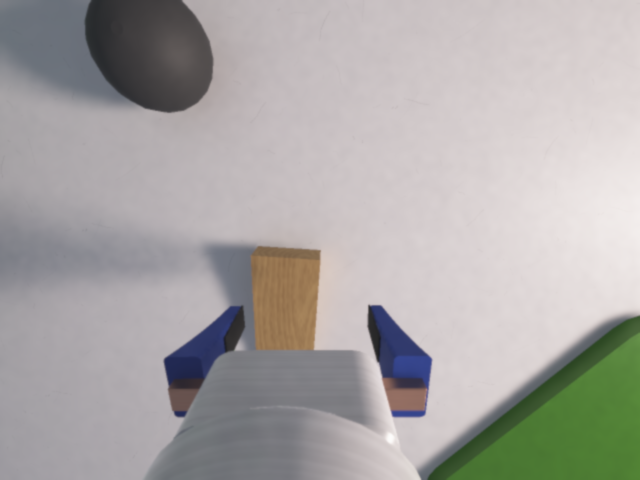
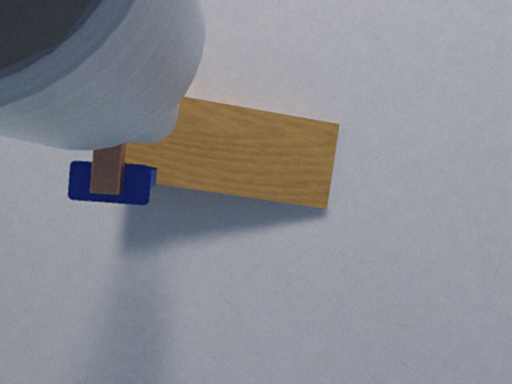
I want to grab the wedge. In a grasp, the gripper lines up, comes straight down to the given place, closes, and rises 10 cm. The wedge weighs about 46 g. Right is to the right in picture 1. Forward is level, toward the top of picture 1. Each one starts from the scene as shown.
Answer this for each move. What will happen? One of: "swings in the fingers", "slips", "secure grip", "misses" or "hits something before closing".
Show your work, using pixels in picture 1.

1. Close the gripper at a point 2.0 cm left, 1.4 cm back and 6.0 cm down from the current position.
Open fingertips: (241, 291) and (329, 290)
Their height above the table: 0.8 cm
Way in: clear.
The fingers overlap it by 1.1 cm from their tips.
Width at the pads: 5.0 cm
Once gripped, the pads press on it head-on.
Weight: about 46 g
Center of mass: (286, 301), 1.0 cm horizontally from the middle of where it's gripped
The pads can hold that.
Answer: secure grip

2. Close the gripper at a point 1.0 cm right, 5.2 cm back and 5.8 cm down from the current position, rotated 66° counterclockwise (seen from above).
Open fingertips: (306, 366) and (339, 297)
Their height above the table: 0.9 cm
Way in: clear.
The fingers overlap it by 0.2 cm from their tips.
They meet a corner or a slope.
That's too steep for friction to hold.
Answer: slips

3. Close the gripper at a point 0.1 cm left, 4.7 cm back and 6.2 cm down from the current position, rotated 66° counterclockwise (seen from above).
Open fingertips: (293, 357) and (325, 289)
Their height above the table: 0.5 cm
Way in: a finger hits the wedge at (317, 293).
Answer: hits something before closing

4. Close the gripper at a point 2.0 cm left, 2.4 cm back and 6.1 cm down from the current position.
Open fingertips: (242, 300) and (329, 300)
Their height above the table: 0.6 cm
Way in: clear.
The fingers overlap it by 1.1 cm from their tips.
Width at the pads: 5.0 cm
Once gripped, the pads press on it head-on.
Weight: about 46 g
Center of mass: (286, 301), 0.0 cm horizontally from the middle of where it's gripped
The pads can hold that.
Answer: secure grip

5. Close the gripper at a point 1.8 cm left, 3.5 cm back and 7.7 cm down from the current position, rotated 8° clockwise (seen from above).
Open fingertips: (250, 298) and (330, 308)
Their height above the table: -1.0 cm
Way in: a finger hits the table at (333, 307).
Answer: hits something before closing

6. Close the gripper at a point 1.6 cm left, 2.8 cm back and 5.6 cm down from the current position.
Open fingertips: (245, 308) and (334, 308)
Their height above the table: 1.1 cm
Way in: clear.
The fingers overlap it by 0.6 cm from their tips.
Width at the pads: 4.9 cm
Once gripped, the pads press on it head-on.
Weight: about 46 g
Center of mass: (286, 301), 0.4 cm horizontally from the middle of where it's gripped
The pads can hold that.
Answer: secure grip

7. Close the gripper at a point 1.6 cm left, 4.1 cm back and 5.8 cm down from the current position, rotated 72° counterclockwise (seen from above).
Open fingertips: (280, 356) and (303, 283)
Their height above the table: 0.9 cm
Way in: a finger hits the wedge at (298, 280).
Answer: hits something before closing

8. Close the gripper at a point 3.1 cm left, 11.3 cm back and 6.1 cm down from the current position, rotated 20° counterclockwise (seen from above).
Open fingertips: (242, 400) and (314, 378)
Their height above the table: 0.6 cm
Way in: clear.
Between the pads: nothing. They close 0.3 cm short of it.
Answer: misses
